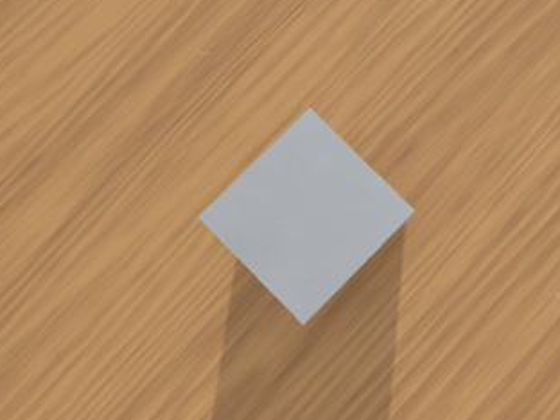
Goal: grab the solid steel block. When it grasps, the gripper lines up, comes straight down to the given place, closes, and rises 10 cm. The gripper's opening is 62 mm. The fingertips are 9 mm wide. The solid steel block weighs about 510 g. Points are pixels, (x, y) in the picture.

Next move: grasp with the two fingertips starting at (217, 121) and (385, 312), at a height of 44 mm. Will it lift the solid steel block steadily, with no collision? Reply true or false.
true
